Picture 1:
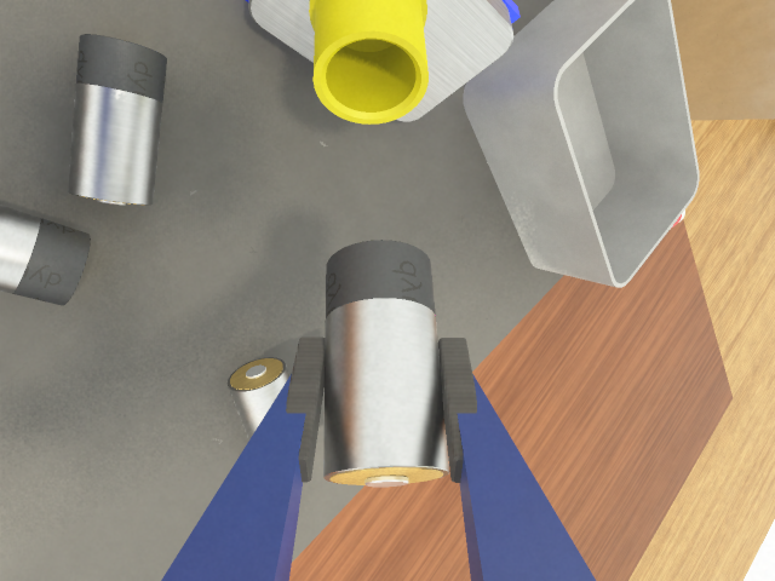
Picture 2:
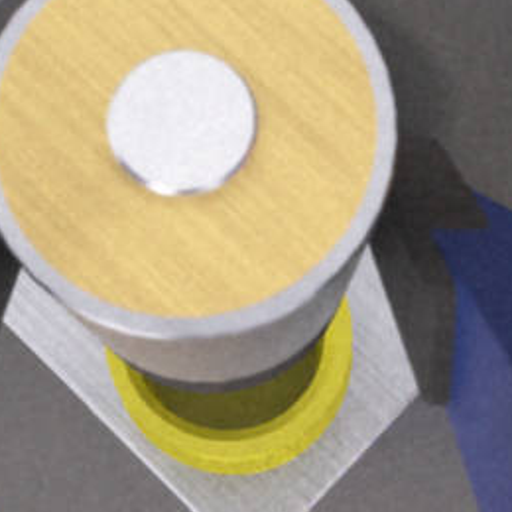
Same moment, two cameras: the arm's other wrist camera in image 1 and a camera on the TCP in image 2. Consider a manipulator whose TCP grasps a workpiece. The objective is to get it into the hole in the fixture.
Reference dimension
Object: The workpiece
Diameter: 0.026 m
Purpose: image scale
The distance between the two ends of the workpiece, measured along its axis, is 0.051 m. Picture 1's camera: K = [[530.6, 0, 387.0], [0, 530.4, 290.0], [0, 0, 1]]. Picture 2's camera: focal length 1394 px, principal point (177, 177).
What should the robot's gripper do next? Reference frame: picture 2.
It's lined up and straight, so slide it straight in.
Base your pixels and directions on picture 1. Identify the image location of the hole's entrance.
(371, 82)
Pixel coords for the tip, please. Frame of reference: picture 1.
(378, 266)
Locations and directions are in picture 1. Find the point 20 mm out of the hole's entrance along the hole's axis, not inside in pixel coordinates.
(373, 131)
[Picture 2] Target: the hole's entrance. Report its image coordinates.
(227, 331)
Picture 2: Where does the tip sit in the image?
(211, 256)
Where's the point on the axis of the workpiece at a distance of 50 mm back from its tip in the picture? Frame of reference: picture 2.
(183, 125)
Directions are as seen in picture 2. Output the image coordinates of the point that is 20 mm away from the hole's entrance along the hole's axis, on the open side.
(223, 314)
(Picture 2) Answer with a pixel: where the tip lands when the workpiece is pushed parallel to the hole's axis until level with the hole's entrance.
(227, 329)
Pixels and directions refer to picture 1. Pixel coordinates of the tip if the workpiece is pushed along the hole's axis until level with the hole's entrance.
(371, 82)
